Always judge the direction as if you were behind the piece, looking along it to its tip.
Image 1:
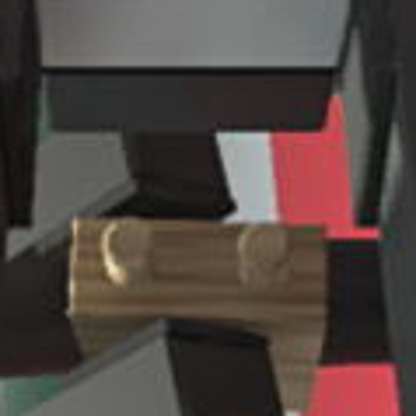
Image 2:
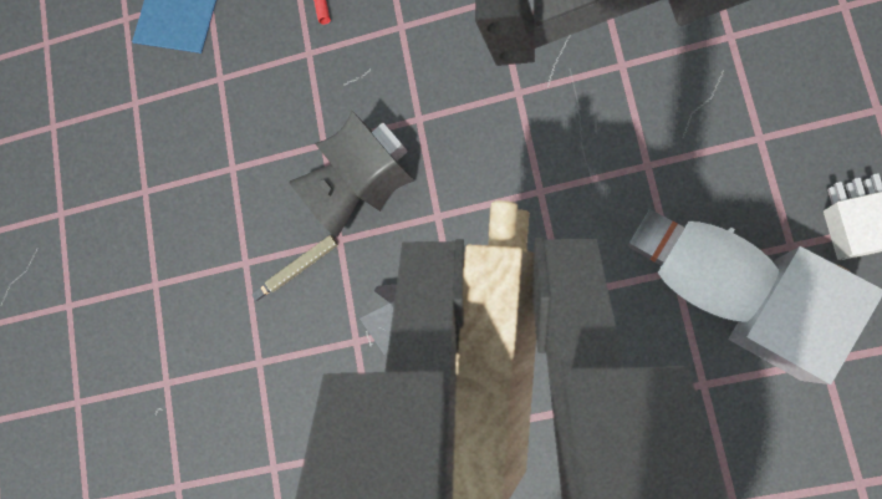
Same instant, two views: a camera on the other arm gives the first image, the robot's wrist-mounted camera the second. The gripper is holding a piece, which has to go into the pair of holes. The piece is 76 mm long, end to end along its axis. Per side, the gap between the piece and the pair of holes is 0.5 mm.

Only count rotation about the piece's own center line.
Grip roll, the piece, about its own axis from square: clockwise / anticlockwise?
anticlockwise
